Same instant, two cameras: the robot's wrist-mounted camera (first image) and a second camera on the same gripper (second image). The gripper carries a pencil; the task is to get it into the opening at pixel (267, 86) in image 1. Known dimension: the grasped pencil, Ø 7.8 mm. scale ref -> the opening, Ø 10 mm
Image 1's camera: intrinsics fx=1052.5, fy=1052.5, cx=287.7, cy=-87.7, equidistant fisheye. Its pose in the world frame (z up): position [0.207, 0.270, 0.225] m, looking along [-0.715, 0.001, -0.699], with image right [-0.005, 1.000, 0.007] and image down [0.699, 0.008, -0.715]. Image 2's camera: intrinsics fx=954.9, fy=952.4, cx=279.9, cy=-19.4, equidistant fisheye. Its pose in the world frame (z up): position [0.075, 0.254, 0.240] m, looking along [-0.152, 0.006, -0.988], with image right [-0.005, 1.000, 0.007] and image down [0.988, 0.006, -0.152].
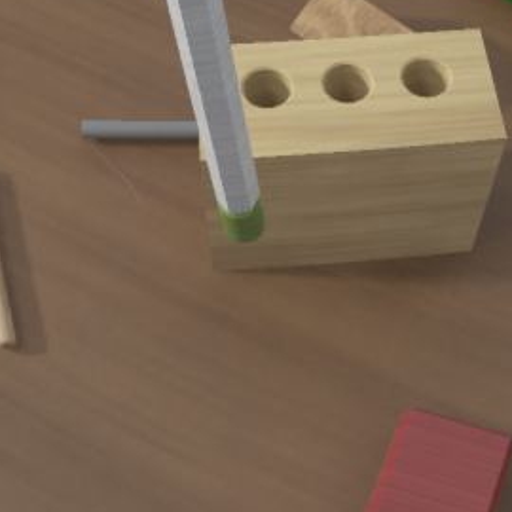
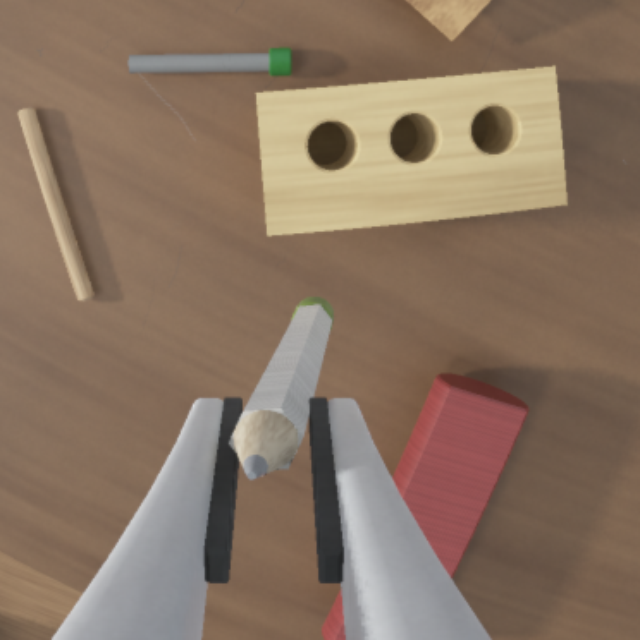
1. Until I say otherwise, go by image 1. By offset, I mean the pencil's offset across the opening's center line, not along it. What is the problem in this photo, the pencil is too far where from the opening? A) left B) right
A
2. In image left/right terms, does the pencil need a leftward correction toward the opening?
No
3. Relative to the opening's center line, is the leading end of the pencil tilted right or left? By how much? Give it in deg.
5 degrees right
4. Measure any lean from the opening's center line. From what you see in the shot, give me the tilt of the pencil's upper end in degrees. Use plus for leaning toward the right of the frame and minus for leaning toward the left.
-5°
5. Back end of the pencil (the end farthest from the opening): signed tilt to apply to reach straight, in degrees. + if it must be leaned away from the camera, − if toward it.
-3°
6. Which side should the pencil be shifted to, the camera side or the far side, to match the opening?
The far side, 33.8 mm.
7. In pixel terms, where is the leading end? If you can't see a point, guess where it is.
(245, 228)
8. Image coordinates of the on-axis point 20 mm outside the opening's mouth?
(266, 25)
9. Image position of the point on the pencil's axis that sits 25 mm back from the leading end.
(227, 150)
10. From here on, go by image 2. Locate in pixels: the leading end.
(314, 314)
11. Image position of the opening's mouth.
(332, 145)
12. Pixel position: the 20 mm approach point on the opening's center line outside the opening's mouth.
(339, 147)
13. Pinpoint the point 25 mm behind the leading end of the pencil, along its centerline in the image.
(307, 335)
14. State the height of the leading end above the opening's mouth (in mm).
1.5
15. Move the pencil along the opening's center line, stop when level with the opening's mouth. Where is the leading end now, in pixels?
(314, 313)
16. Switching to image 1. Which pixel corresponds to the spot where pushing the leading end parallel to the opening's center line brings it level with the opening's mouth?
(245, 231)
